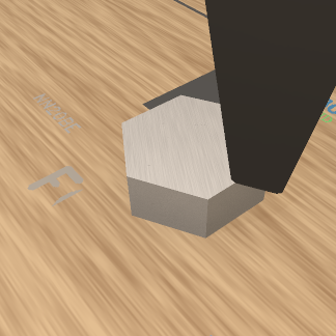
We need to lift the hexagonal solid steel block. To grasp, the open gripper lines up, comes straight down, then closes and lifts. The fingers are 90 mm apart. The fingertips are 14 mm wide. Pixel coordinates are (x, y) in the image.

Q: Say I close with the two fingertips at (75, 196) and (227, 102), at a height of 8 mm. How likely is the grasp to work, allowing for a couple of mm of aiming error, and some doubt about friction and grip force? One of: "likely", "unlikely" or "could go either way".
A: could go either way
